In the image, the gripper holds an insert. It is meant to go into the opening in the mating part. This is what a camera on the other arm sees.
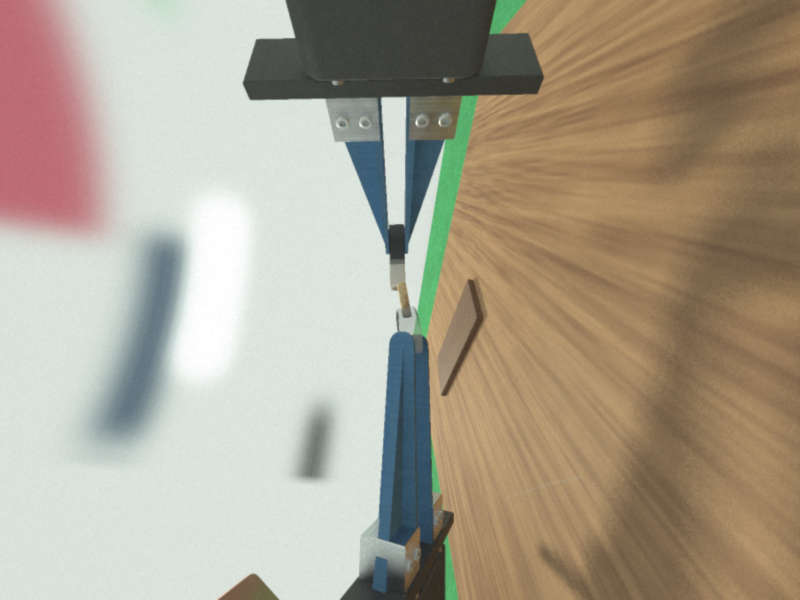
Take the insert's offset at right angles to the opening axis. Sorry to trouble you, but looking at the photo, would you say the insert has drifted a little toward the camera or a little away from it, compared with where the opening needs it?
toward

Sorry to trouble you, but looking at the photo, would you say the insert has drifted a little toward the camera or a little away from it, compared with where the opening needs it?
toward

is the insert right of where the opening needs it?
yes

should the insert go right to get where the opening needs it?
no

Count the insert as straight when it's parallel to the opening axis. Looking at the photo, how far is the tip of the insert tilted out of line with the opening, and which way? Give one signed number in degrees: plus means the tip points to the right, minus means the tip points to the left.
-8°

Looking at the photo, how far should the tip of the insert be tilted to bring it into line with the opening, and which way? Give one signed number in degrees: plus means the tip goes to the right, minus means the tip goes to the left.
8°

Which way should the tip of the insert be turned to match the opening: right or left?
Right
